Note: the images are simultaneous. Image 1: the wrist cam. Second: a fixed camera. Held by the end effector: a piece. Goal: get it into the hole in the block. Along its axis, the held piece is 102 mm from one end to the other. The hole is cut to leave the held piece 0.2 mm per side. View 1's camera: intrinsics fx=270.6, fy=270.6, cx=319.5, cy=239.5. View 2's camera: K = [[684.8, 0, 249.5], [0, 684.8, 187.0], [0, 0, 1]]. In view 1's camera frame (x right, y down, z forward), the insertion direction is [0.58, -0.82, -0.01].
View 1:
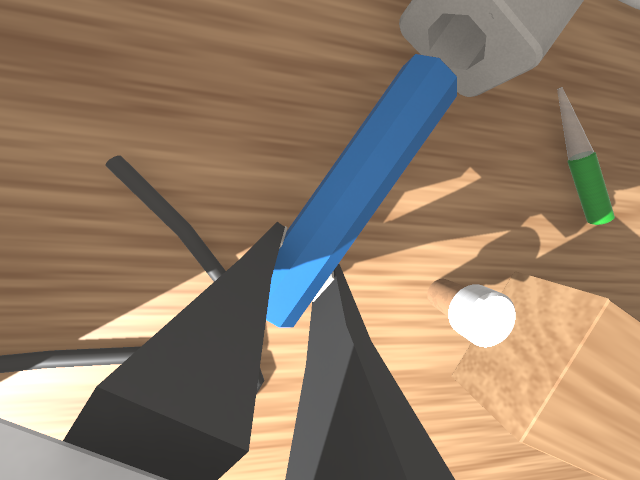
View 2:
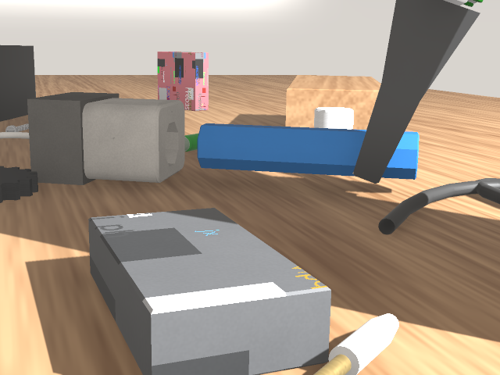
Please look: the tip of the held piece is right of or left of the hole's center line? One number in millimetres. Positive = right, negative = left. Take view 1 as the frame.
0.0

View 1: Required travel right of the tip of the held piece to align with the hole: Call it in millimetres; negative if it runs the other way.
0.0

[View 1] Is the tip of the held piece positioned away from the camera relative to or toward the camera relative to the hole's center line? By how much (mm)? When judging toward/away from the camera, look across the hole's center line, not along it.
0.0 mm

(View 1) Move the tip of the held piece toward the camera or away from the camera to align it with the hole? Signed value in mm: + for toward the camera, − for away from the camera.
0.0
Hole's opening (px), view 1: [455, 43]
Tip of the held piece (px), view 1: [430, 79]
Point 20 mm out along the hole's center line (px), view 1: [423, 89]
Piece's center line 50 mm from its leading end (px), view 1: [350, 193]
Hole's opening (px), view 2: [171, 144]
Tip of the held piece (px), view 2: [202, 145]
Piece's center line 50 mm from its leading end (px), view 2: [304, 150]
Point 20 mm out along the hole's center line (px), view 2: [211, 145]
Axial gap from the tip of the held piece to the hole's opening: 15.6 mm
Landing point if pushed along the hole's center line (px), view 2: [171, 144]
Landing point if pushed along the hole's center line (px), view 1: [455, 43]

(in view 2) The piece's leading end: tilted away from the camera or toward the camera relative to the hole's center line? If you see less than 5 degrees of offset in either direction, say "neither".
neither
